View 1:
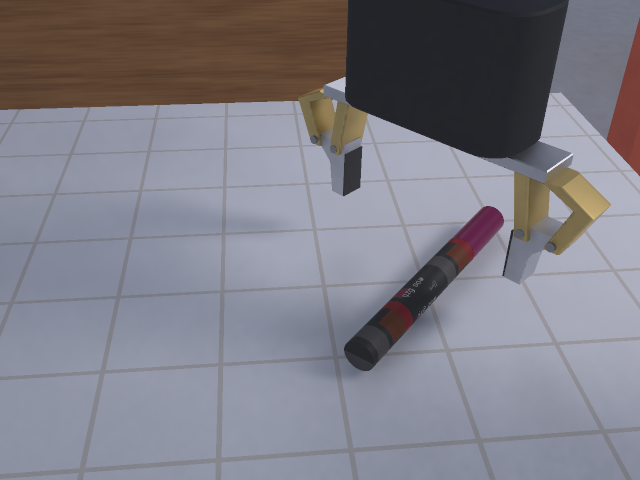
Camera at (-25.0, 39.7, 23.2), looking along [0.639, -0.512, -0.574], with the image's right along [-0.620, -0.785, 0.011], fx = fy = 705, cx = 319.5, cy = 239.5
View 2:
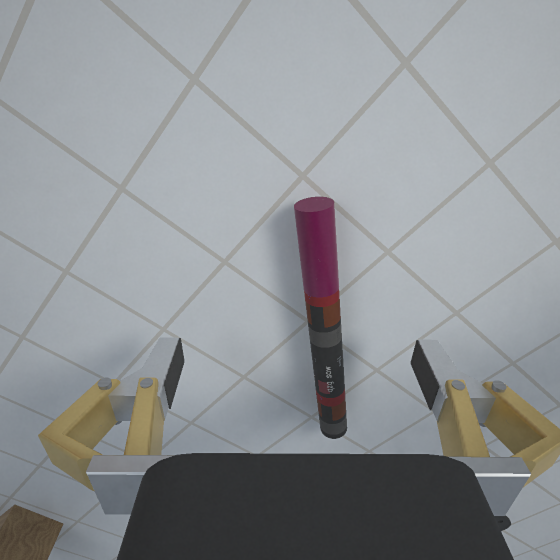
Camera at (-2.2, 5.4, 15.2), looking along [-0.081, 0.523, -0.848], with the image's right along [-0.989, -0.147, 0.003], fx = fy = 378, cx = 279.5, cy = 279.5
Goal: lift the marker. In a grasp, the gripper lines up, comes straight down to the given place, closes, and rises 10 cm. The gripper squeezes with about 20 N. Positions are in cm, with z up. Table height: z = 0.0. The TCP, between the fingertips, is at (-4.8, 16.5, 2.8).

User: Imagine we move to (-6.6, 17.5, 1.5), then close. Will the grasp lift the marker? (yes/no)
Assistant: no

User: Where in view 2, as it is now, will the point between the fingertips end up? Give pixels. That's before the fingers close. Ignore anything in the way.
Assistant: (331, 350)

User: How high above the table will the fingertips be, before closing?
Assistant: 1.5 cm
